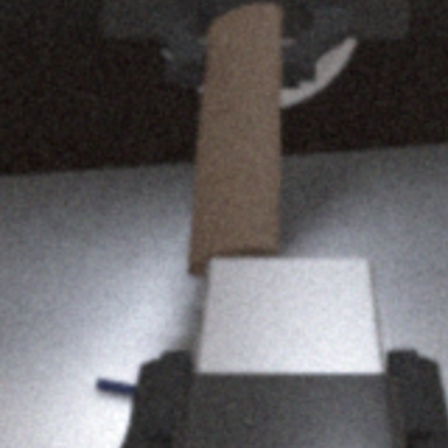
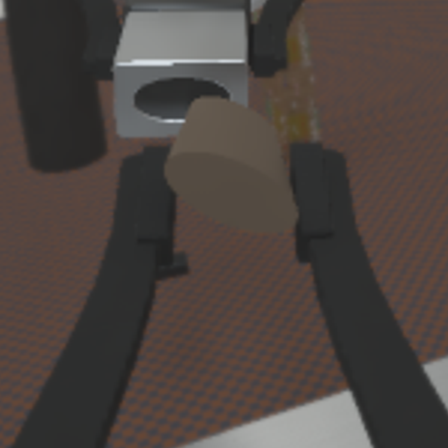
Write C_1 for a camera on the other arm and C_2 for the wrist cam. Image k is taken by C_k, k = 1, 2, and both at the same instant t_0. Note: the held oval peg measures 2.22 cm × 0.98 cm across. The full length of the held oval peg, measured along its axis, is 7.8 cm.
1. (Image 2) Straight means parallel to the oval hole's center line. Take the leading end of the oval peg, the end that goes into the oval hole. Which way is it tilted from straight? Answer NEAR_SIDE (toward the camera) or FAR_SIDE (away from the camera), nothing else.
FAR_SIDE
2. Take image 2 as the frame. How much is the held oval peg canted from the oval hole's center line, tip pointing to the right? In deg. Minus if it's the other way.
2
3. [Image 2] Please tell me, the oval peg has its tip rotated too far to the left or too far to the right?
Too far to the right.
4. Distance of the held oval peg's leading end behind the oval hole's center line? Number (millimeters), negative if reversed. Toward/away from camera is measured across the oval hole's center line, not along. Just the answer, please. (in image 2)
-0.8
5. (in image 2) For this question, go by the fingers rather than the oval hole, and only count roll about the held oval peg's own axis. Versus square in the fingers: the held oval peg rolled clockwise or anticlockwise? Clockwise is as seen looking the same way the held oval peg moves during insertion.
clockwise
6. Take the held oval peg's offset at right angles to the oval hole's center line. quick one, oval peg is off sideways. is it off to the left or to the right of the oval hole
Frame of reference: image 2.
to the right
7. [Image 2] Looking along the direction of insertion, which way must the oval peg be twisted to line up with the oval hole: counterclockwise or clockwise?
counterclockwise
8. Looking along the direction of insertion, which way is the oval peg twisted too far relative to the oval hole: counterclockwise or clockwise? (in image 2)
clockwise
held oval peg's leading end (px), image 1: (231, 263)
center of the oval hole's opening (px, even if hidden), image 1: (290, 298)
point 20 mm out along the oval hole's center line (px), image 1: (290, 243)
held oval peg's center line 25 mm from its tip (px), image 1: (236, 173)
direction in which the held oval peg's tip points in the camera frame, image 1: [0.01, 0.80, -0.59]
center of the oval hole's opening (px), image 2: (181, 100)
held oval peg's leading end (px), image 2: (233, 123)
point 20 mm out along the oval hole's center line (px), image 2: (177, 140)
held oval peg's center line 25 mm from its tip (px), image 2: (233, 139)
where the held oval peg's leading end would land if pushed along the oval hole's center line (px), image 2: (233, 98)
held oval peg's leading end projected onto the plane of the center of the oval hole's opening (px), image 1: (228, 298)
